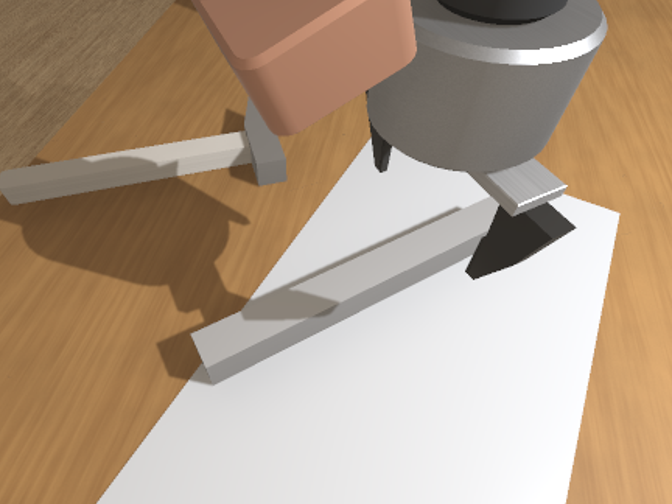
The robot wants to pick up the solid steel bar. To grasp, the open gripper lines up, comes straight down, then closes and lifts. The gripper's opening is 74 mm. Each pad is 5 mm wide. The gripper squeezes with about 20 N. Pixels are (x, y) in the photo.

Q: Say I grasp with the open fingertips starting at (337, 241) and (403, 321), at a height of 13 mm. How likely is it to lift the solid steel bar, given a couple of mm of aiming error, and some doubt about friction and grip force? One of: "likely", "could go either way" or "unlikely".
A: likely
